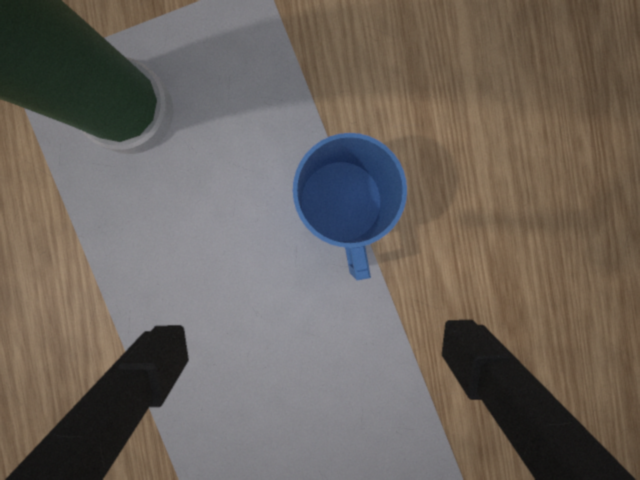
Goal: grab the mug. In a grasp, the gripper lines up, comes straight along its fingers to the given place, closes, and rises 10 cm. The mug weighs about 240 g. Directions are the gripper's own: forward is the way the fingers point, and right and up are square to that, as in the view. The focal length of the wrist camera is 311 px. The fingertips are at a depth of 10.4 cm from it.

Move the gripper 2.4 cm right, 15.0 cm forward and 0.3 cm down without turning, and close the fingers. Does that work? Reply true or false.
false
